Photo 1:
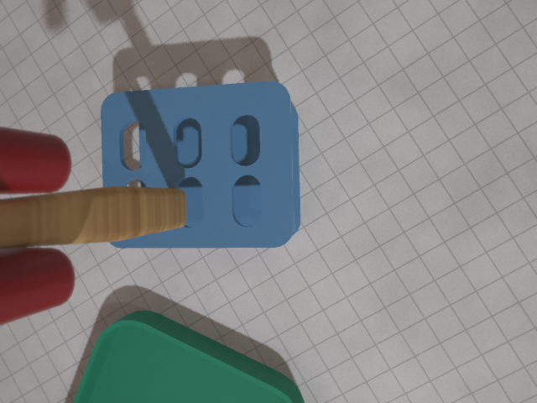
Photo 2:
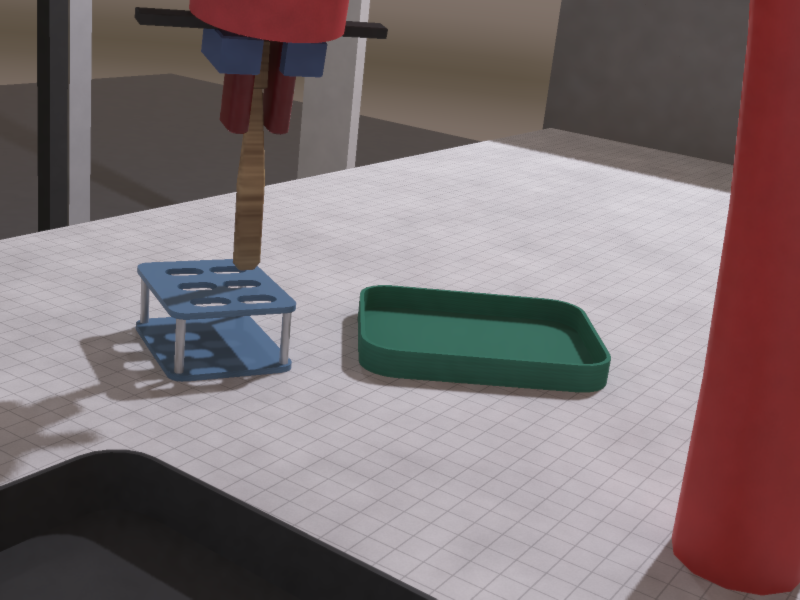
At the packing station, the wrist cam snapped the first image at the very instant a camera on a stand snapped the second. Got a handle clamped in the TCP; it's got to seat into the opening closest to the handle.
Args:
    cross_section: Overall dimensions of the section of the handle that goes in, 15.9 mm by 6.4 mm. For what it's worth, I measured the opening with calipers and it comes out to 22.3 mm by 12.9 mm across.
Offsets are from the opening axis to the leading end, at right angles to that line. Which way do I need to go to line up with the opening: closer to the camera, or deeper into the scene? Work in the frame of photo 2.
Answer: Closer to the camera.
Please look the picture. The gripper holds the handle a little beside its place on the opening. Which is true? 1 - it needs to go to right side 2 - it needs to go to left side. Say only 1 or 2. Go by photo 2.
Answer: 2
